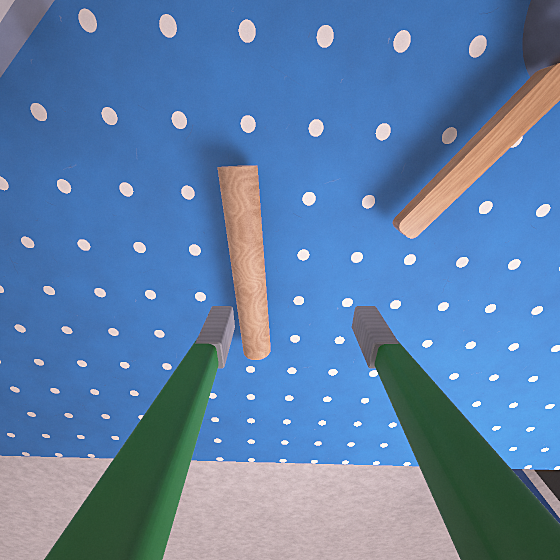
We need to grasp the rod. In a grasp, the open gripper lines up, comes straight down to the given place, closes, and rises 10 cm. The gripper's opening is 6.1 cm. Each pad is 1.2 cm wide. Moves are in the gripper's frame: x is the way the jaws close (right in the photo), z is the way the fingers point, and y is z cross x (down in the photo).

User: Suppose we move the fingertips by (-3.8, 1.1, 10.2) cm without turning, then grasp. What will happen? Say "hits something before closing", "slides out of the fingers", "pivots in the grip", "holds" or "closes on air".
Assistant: closes on air
